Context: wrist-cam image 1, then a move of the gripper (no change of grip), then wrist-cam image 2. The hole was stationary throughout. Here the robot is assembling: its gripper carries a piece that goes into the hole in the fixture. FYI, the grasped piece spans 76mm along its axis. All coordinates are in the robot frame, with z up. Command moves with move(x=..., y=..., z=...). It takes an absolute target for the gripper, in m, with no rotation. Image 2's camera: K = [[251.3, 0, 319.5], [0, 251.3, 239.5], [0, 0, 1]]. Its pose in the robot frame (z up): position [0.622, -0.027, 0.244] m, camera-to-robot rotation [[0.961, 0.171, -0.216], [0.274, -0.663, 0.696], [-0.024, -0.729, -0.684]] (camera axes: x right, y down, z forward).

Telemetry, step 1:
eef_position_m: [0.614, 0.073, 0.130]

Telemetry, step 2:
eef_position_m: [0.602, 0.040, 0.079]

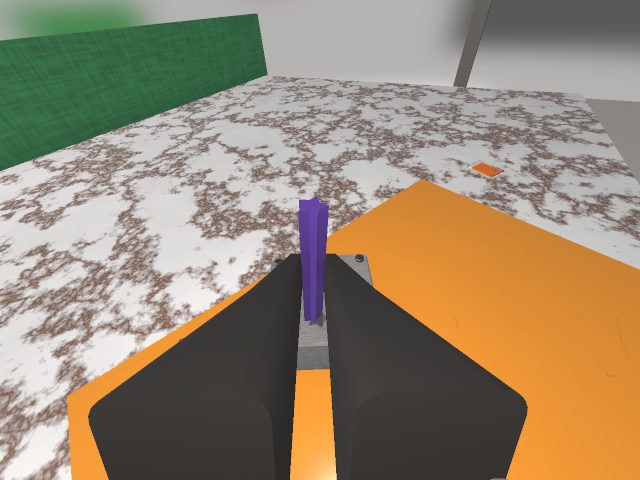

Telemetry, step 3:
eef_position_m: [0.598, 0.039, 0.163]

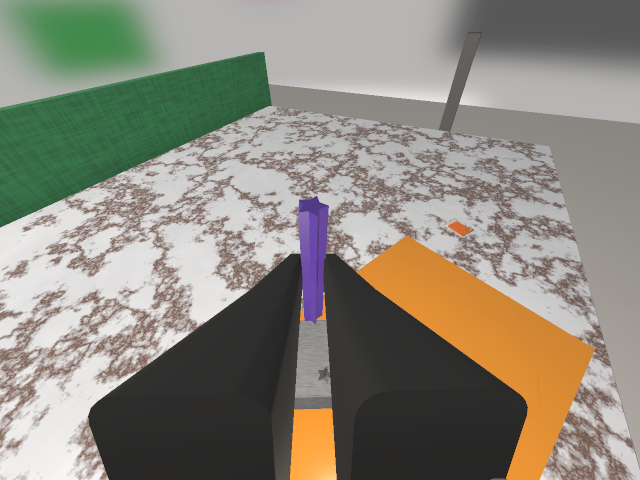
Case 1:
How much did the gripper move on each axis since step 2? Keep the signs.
[-0.004, -0.001, 0.084]

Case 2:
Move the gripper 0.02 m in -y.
move(x=0.598, y=0.019, z=0.163)
